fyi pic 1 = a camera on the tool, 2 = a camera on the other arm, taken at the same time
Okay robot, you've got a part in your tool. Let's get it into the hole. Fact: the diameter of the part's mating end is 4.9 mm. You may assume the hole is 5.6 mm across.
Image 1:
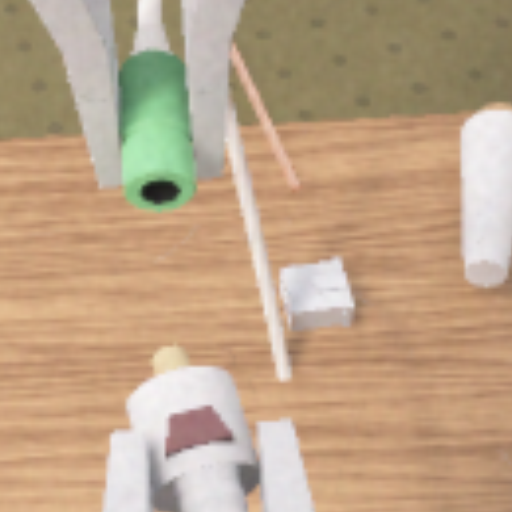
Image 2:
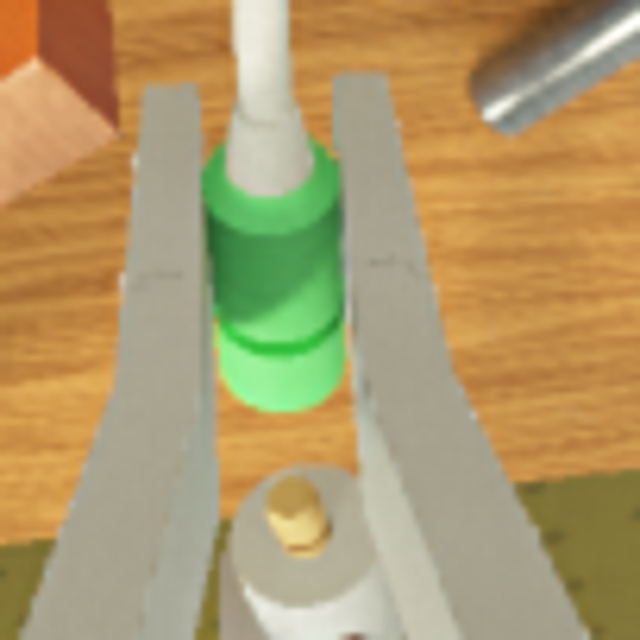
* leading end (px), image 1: [168, 354]
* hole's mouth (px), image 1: [160, 192]
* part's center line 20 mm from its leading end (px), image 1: [207, 488]
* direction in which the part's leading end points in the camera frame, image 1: [-0.22, -0.83, 0.51]
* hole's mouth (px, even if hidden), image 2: [283, 360]
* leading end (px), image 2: [290, 497]
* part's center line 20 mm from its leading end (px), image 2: [337, 608]
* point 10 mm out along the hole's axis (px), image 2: [288, 432]
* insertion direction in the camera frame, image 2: [-0.10, -0.75, -0.66]
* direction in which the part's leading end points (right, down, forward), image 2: [-0.29, -0.71, -0.64]
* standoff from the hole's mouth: 24.6 mm
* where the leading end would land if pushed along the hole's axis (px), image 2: [277, 328]
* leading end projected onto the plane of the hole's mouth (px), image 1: [159, 205]
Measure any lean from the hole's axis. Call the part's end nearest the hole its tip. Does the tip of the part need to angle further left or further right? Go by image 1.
Further right
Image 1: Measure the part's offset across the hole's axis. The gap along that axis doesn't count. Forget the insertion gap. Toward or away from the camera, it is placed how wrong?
Too far away from the camera
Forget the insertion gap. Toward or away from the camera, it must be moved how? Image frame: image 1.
Toward the camera
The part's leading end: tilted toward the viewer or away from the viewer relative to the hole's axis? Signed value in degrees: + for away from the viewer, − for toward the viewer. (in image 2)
-1
